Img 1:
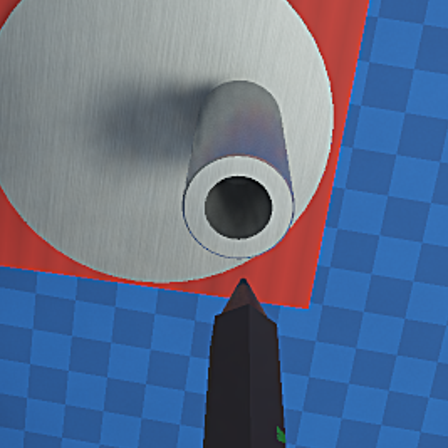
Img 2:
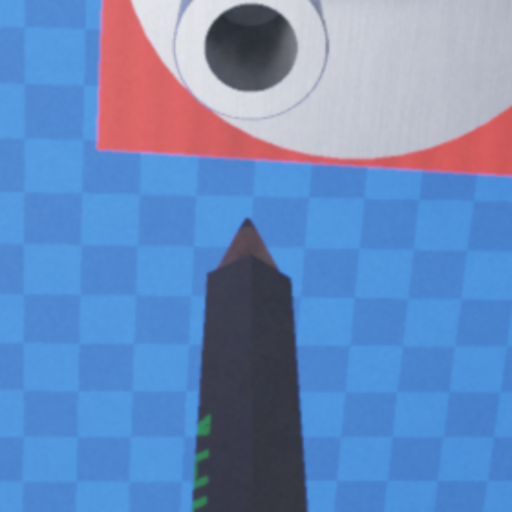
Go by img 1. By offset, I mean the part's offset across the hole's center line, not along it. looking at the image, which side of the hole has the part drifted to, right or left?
right
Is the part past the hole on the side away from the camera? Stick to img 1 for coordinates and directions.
No
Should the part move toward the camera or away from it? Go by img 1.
away
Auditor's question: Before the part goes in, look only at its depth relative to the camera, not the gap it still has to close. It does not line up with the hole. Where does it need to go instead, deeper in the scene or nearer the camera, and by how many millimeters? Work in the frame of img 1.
Deeper in the scene, 5.1 mm
